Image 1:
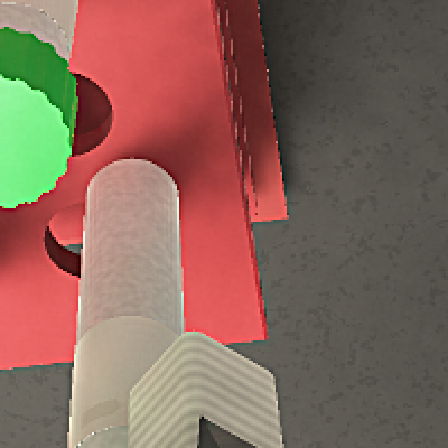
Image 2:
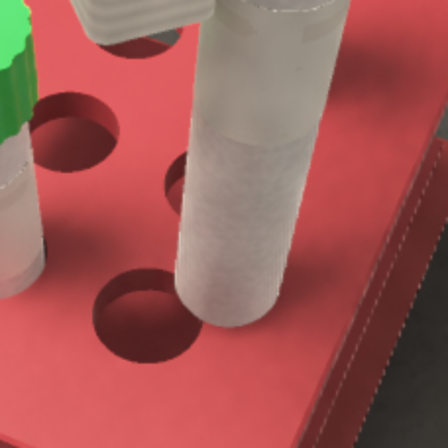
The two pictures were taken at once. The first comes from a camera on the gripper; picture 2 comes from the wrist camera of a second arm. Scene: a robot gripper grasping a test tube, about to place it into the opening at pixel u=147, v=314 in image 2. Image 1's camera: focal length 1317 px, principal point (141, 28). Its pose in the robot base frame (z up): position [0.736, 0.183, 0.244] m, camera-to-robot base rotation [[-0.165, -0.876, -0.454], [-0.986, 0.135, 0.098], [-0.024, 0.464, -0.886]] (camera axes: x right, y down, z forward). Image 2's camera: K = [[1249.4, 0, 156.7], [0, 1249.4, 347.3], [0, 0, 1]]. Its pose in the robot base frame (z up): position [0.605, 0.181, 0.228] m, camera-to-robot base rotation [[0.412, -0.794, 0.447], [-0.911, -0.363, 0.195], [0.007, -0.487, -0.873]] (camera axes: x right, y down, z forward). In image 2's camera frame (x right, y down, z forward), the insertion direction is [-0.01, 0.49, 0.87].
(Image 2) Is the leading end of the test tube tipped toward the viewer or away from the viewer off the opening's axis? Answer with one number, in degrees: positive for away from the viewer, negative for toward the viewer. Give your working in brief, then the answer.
Leading end at (226, 286)
30 mm back along its center line: (267, 48)
If it were straight, that would be at (250, 52)
The difference has a component of 5.0 px away from the viewer
At about 11.1 px/mm, that's 5.0 / 11.1 = 0.5 mm
Its tail end leans asin(0.5 / 30) = 1° that way, so its leading end points toward the viewer
Answer: -1
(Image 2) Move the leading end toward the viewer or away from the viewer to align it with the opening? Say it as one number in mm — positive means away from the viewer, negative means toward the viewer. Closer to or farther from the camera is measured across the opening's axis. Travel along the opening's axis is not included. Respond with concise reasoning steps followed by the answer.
Image 2: leading end at (226, 286), opening at (147, 314)
Image 1: leading end at (132, 194), opening at (91, 241)
Let g be the gap along the axis, d the offset away from image 2's camera, and s the offset to the right in image 2
s ≈ 6.8 mm
In image 2 it looks 2.5 mm out along the axis: 0.51 g + 0.86 d - 0.05 s = 2.5
In image 1 it looks -5.0 mm out along the axis: 0.6 g - 0.65 d - 0.47 s = -5.0
Solving: g = 0.3 mm, d = 3.1 mm
Answer: -3.1
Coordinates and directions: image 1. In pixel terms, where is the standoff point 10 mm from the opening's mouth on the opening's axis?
(85, 303)
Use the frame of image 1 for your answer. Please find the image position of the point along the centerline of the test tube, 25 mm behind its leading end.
(130, 357)
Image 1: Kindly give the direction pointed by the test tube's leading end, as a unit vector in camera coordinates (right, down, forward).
[0.00, -0.44, 0.90]
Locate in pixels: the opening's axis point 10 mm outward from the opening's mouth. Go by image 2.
(147, 251)
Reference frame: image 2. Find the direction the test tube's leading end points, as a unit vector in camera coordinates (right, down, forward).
[-0.04, 0.50, 0.87]
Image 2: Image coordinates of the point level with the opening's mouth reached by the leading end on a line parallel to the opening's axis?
(226, 288)
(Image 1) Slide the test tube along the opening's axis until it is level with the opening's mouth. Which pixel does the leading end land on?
(132, 192)
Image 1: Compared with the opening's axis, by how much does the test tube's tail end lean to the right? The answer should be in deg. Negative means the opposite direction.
1
